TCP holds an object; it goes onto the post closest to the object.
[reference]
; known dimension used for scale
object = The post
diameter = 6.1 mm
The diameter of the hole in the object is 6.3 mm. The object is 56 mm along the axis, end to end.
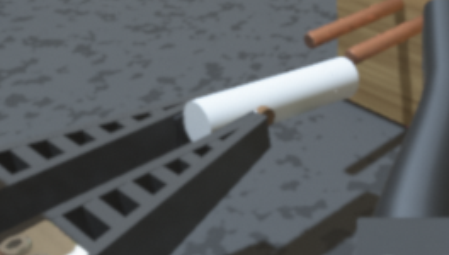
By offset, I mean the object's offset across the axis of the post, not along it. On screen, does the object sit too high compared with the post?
No

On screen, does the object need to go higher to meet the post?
Yes

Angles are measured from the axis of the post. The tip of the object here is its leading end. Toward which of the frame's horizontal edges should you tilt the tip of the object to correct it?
Toward the top edge

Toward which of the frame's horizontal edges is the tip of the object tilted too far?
Toward the bottom edge

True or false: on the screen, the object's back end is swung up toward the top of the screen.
True

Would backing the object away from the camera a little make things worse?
Yes
